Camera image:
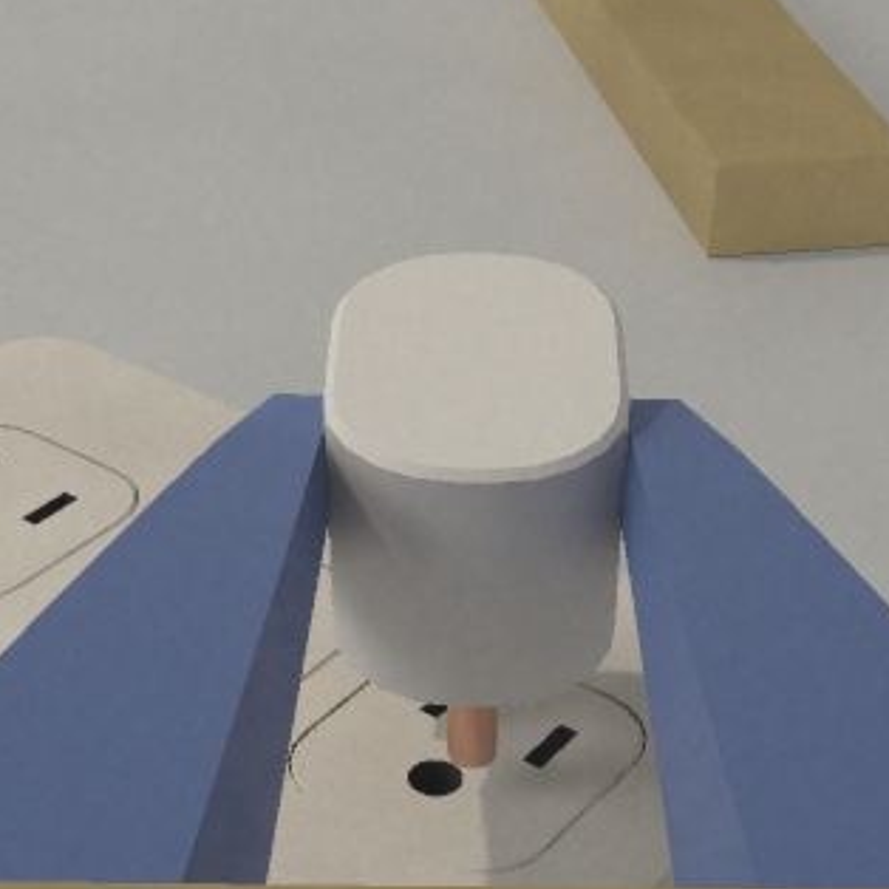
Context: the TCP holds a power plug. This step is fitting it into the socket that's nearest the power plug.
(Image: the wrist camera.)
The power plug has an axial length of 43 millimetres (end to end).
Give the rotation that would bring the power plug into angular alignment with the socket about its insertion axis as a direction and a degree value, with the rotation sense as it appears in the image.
clockwise 35 deg

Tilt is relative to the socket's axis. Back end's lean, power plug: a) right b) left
b

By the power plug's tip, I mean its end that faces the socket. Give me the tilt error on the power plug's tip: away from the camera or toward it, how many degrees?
Away from the camera, 4°

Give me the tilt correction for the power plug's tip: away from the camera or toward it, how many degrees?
Toward the camera, 4°
